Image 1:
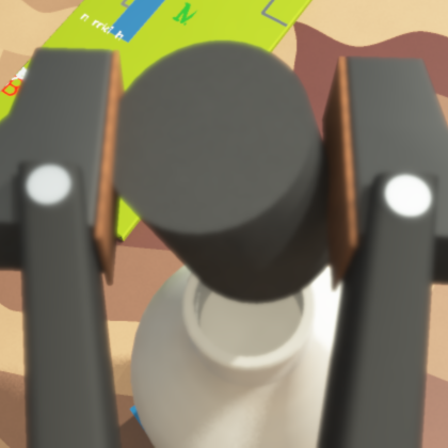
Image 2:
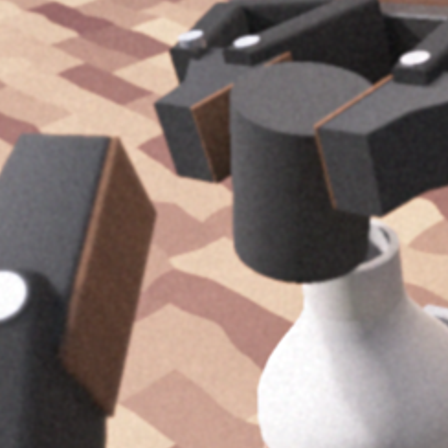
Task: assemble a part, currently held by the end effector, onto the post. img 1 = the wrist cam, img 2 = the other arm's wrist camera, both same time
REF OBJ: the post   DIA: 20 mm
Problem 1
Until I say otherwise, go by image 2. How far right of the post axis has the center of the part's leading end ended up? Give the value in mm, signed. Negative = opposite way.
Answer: -8.6
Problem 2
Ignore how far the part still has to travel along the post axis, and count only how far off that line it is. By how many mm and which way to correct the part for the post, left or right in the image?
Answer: 8.6 mm right
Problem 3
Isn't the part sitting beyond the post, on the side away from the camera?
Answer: No
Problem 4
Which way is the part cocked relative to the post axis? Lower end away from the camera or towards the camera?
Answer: away
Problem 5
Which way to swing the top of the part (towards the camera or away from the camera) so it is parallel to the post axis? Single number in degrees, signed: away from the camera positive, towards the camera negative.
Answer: 5
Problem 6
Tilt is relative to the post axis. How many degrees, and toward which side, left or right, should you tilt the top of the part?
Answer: 9 degrees, left
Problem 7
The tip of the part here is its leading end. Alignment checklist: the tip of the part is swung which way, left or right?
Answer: left
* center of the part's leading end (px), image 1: (259, 221)
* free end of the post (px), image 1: (248, 302)
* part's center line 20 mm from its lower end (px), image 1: (227, 168)
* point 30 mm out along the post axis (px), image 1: (240, 222)
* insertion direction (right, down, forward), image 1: [0.09, 0.46, 0.88]
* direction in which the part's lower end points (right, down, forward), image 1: [0.27, 0.41, 0.87]
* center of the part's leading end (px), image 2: (301, 243)
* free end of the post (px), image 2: (348, 243)
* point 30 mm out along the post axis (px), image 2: (327, 101)
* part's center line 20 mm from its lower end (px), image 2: (304, 150)
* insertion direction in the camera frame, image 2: [0.05, 0.82, 0.57]
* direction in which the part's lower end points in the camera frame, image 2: [-0.13, 0.78, 0.61]
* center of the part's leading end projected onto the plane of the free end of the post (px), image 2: (305, 268)
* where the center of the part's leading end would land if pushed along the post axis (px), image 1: (260, 236)
